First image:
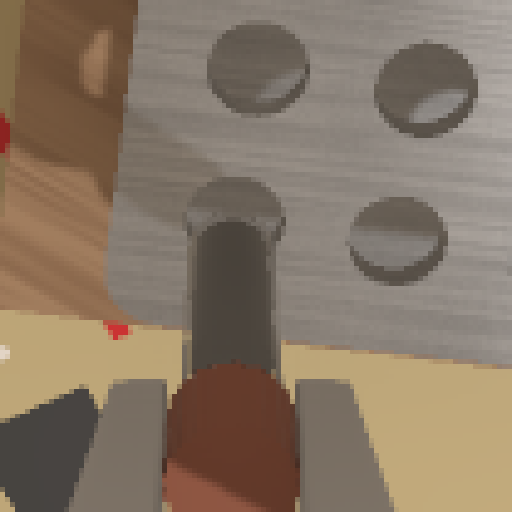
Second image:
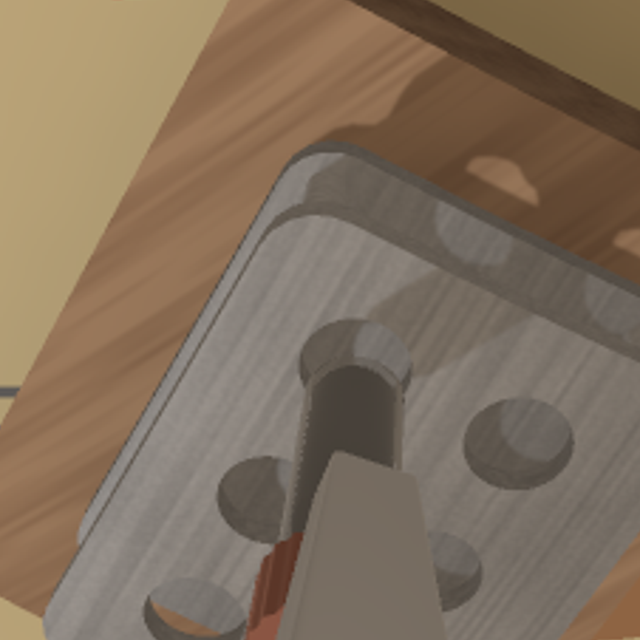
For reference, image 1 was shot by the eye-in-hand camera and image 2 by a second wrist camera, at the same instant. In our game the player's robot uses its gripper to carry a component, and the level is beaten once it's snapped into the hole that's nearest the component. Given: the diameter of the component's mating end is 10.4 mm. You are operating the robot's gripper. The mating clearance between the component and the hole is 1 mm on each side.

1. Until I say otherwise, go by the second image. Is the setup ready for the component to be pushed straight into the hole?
Yes. It's lined up and straight, so push it straight in.

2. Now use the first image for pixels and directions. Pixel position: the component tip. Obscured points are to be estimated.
(231, 246)

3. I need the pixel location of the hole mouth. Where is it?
(234, 221)

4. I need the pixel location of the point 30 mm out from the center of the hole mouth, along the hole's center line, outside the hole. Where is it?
(236, 354)

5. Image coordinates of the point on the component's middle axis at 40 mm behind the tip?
(231, 446)

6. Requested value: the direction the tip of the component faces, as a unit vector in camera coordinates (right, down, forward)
[0.00, -0.31, 0.95]

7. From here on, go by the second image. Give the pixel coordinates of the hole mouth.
(355, 368)

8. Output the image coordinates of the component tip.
(354, 394)

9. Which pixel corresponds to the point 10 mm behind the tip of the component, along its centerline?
(349, 441)

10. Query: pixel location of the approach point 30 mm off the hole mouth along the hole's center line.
(337, 515)

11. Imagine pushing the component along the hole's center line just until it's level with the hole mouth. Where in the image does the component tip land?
(358, 366)

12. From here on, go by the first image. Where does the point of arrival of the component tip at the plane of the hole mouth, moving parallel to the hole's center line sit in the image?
(231, 220)
